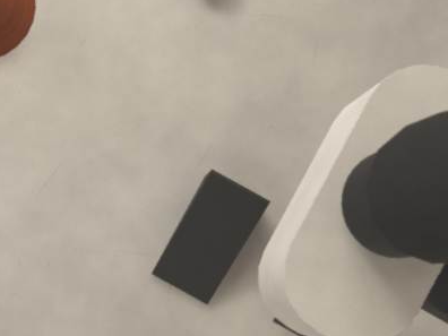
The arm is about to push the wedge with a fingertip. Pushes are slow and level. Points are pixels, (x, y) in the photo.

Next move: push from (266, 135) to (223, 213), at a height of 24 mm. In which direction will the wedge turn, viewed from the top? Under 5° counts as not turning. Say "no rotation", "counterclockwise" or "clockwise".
no rotation
